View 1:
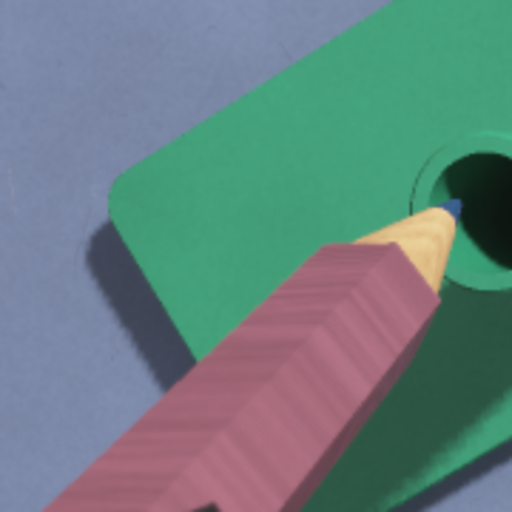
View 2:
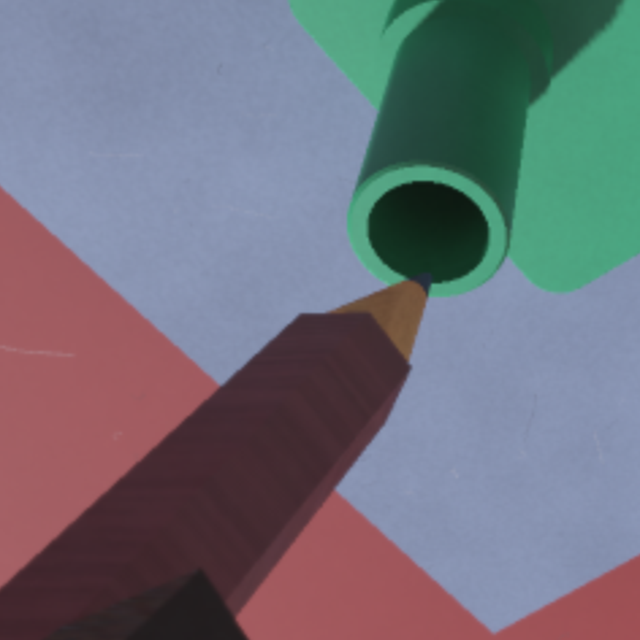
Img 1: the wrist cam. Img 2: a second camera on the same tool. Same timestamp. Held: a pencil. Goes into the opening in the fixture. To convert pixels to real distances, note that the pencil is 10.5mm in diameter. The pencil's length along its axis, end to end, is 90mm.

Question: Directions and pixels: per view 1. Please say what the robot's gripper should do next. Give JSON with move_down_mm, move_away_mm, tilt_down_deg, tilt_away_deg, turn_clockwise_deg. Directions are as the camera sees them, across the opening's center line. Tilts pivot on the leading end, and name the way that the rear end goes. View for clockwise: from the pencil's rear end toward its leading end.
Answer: {"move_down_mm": 1.0, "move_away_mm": -0.3, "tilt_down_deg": -16, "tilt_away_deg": 5, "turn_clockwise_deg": 0}
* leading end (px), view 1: x=455, y=204
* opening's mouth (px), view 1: x=487, y=213
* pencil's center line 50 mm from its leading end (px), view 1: x=243, y=444
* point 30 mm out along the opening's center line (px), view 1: x=339, y=225
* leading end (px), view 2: x=426, y=277
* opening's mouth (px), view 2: x=429, y=233
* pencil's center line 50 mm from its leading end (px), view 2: x=221, y=502
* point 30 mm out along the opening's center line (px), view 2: x=388, y=420
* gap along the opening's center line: 7 mm
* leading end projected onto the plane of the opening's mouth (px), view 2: x=434, y=241
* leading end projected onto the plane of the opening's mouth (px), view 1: x=483, y=202
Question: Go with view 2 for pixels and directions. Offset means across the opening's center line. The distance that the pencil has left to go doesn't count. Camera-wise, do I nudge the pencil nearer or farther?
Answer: nearer
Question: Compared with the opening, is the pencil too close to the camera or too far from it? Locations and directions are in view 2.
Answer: Too far
